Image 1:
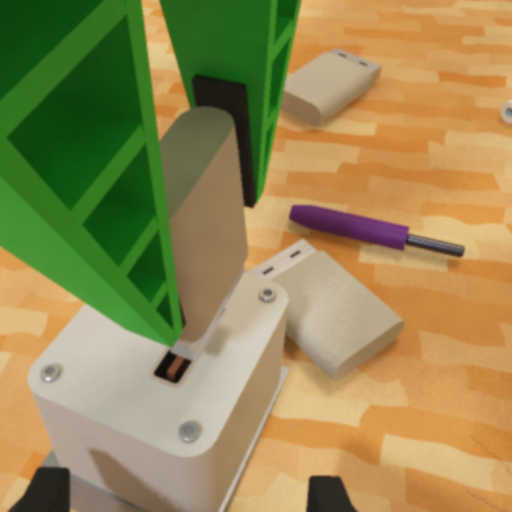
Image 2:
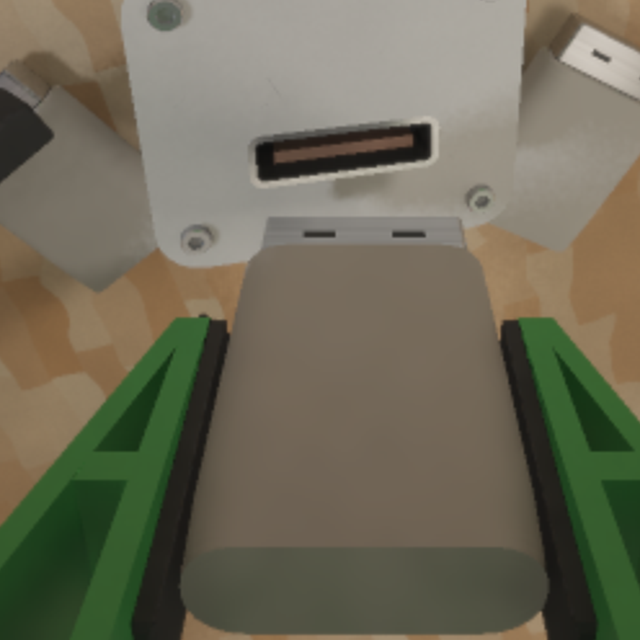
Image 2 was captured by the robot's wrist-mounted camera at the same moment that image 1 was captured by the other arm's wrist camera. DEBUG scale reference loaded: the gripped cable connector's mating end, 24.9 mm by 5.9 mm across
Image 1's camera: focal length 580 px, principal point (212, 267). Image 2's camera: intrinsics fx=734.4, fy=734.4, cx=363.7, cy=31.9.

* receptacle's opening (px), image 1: (191, 339)
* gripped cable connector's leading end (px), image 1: (209, 309)
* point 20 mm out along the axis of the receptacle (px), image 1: (187, 276)
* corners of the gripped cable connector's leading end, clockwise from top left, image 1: (221, 262), (245, 270), (194, 362), (169, 352)
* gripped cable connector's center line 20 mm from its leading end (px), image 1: (196, 251)
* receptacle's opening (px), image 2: (346, 151)
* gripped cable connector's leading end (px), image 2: (364, 234)
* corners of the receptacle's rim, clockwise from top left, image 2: (254, 143), (432, 121), (431, 159), (257, 182)
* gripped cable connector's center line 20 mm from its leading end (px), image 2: (364, 356)
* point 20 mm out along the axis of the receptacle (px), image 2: (376, 241)
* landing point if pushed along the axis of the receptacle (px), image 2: (347, 181)
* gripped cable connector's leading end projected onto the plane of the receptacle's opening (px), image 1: (210, 346)
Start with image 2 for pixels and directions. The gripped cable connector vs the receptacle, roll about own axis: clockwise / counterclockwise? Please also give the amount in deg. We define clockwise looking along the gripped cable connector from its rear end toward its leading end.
1° clockwise
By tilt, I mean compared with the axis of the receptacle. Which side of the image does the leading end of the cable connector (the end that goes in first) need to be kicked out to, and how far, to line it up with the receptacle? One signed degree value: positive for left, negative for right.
11°
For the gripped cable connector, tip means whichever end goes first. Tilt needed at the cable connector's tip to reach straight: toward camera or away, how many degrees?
Toward, 4°
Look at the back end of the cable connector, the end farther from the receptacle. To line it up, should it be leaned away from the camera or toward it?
Away
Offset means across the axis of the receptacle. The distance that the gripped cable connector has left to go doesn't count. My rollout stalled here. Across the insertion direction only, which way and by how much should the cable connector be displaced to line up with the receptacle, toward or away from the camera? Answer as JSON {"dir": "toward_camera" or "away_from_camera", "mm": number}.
{"dir": "toward_camera", "mm": 4.8}
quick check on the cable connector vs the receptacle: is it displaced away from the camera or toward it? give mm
away from the camera, 4.8 mm
